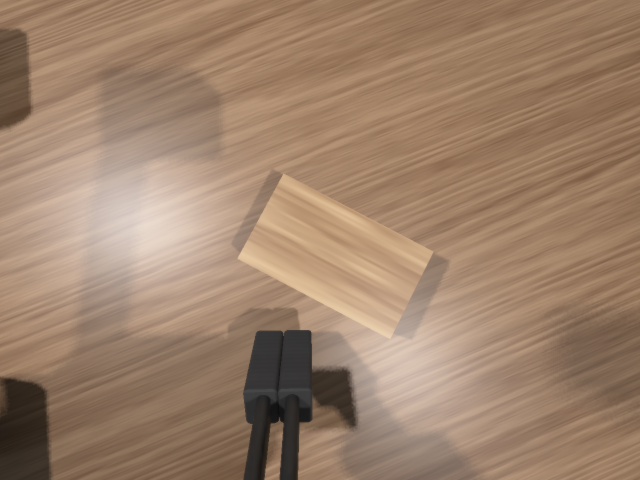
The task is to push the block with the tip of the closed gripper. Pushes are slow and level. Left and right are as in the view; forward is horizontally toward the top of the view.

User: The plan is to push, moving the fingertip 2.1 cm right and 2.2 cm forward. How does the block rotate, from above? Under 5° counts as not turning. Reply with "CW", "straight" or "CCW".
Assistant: CCW

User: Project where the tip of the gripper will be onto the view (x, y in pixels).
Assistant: (342, 283)

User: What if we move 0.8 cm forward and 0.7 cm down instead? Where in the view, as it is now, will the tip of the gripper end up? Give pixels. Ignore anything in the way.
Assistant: (285, 317)

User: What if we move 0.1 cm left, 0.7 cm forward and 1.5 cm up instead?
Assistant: (276, 330)

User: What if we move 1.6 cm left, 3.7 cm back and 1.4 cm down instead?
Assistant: (244, 436)

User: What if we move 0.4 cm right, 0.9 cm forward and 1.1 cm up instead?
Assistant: (293, 322)
